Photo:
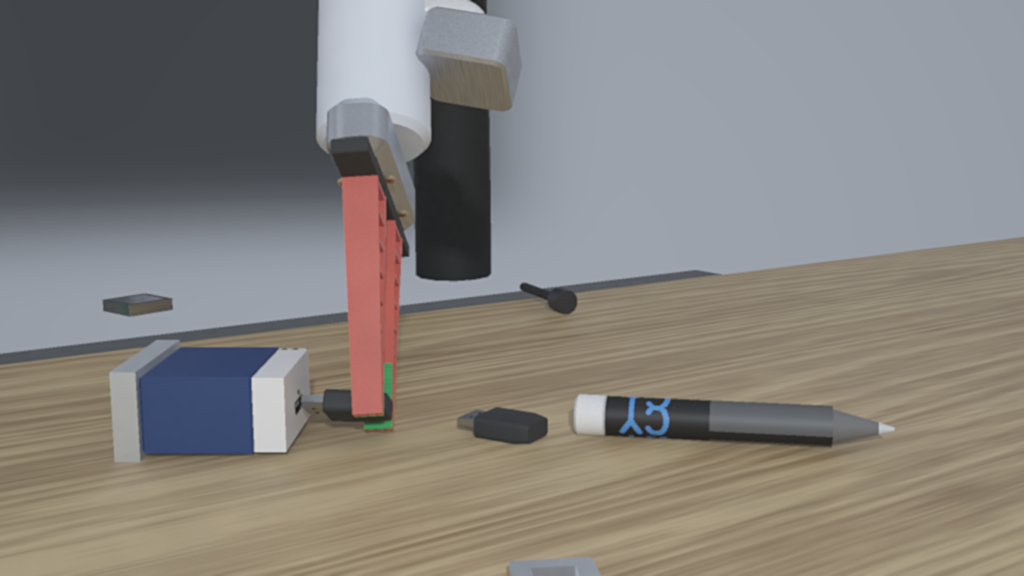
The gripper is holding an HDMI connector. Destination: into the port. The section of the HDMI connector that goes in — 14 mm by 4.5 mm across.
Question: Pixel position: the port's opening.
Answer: [298, 404]
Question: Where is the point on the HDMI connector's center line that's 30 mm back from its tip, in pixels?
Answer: [381, 406]
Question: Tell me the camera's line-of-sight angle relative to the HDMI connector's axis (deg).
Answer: 75°
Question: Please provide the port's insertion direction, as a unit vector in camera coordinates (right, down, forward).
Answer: [-1.00, 0.00, 0.01]
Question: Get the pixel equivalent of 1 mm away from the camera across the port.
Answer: 0.5
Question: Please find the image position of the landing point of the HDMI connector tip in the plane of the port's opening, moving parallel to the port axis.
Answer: [298, 405]
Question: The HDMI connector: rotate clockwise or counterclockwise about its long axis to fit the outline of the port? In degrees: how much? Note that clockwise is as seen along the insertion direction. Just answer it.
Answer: counterclockwise, 30°
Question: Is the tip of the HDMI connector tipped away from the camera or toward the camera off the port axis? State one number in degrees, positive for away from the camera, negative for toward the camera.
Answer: 4
